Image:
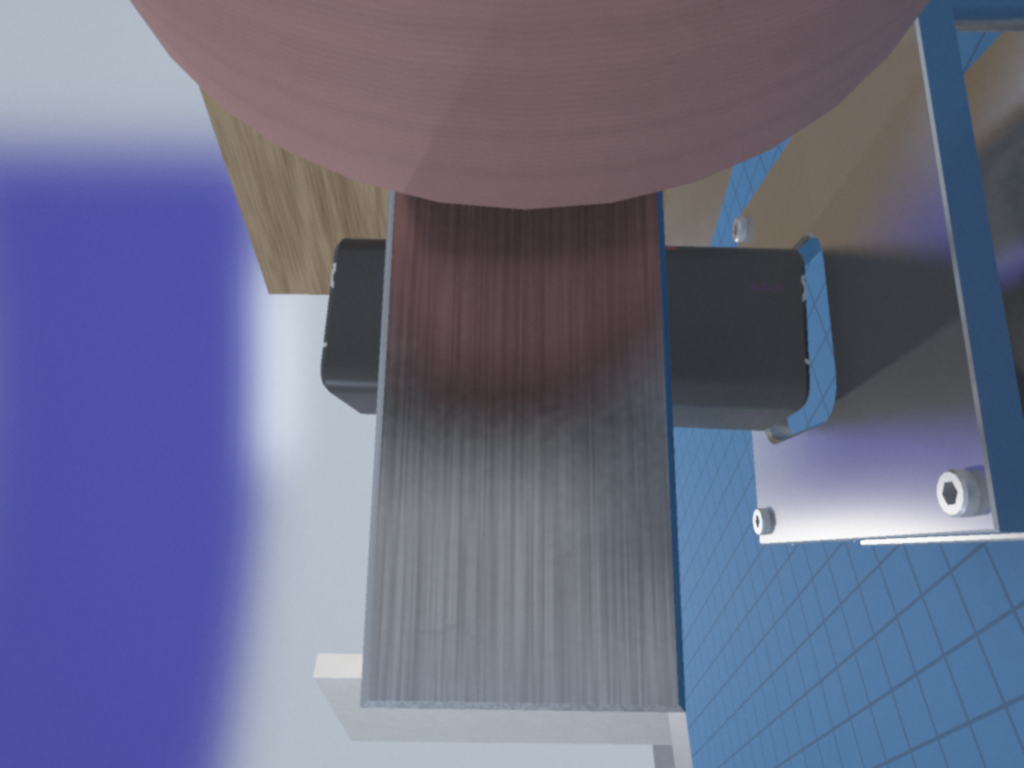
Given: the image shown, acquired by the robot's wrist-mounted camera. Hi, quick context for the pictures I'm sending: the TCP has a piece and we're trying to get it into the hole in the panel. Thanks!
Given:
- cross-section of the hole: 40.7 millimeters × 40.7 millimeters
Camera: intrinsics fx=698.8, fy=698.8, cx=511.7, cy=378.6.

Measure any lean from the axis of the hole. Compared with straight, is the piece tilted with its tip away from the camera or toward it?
It's tilted with its tip toward the camera.
